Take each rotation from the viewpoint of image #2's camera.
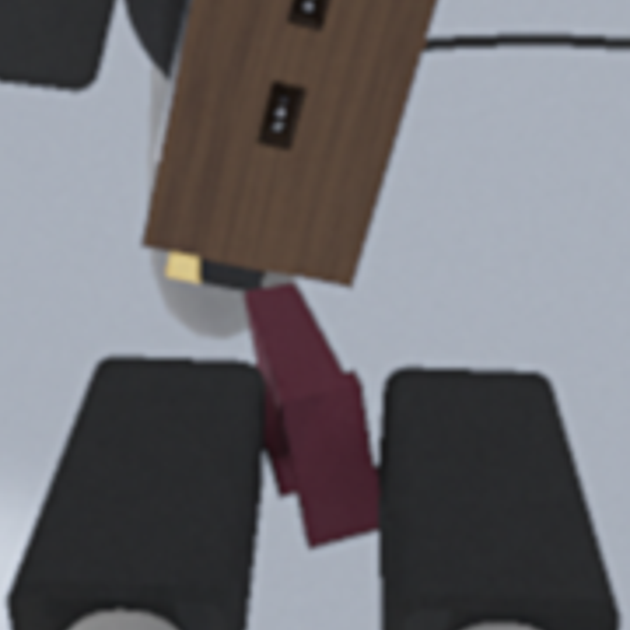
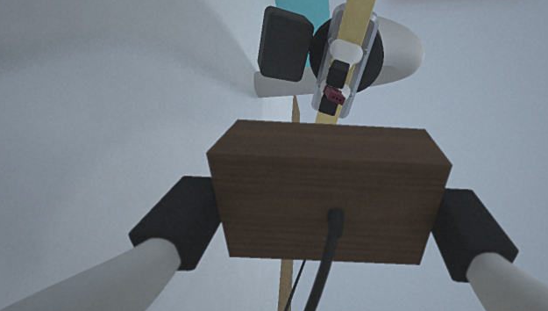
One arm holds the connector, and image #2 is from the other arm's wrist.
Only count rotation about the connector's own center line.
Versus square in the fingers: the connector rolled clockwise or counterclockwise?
clockwise
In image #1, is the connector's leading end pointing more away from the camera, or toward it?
away
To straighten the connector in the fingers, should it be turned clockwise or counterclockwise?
counterclockwise
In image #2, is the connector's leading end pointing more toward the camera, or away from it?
toward
